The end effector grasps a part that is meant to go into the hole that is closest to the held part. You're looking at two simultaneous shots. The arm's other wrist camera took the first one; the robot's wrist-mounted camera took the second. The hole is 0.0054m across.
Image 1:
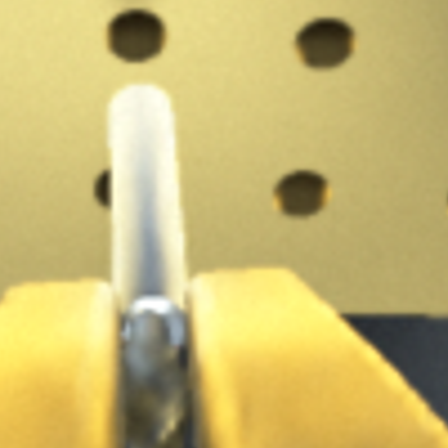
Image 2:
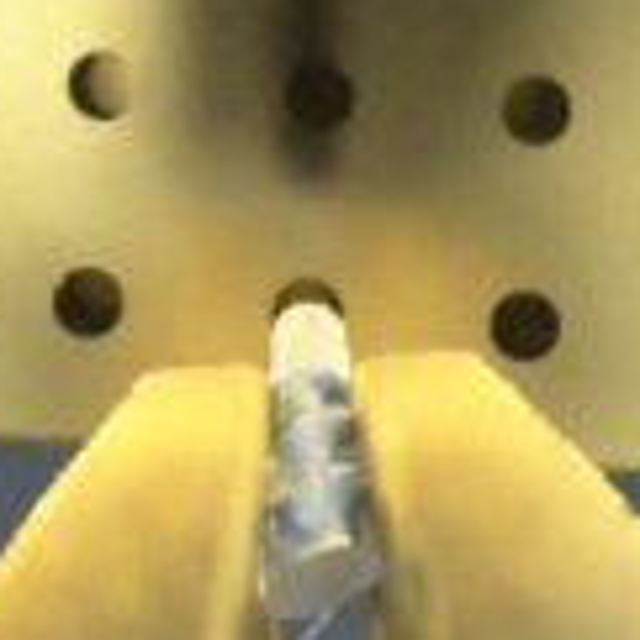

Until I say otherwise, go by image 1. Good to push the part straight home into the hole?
Yes. It's lined up and straight, so push it straight in.
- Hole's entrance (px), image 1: (136, 36)
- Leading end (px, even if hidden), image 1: (140, 106)
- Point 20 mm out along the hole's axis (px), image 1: (144, 182)
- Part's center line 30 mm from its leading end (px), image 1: (157, 388)
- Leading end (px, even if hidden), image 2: (308, 336)
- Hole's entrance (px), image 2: (307, 314)
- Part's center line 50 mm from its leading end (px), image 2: (320, 537)
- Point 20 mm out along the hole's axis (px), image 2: (310, 361)
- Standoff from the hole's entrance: 10 mm
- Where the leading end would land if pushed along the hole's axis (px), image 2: (307, 314)
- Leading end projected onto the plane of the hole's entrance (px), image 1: (136, 36)
